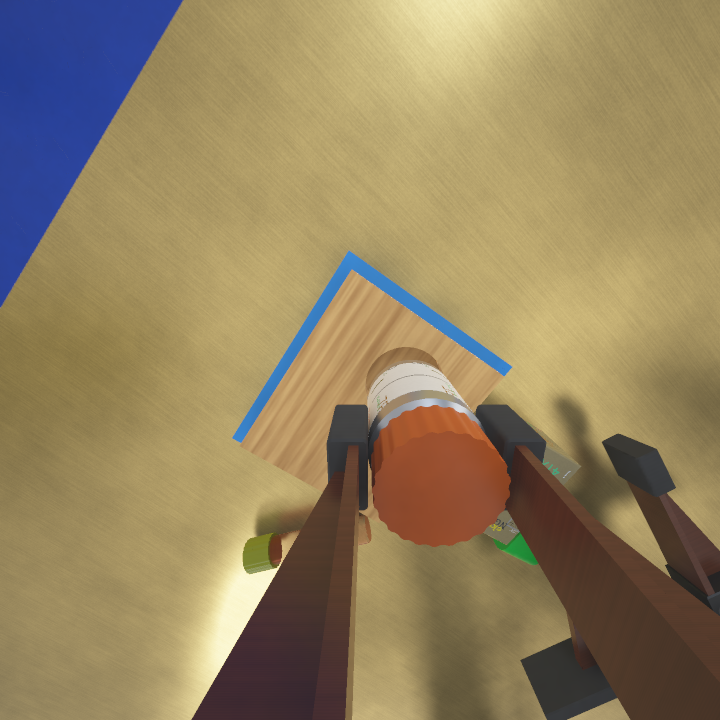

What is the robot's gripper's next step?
It's lined up and straight, so guide it straight in.
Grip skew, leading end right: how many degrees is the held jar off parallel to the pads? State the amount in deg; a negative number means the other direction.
0
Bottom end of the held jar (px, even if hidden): (408,397)
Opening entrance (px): (404,385)
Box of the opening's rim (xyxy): [365, 347, 444, 420]
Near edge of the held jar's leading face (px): (397,365)
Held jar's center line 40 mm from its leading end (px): (431,465)
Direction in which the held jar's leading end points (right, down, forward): [0.00, -0.27, 0.96]
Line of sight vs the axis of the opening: 23°
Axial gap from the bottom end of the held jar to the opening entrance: 0.0135 m
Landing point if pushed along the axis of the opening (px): (404,384)
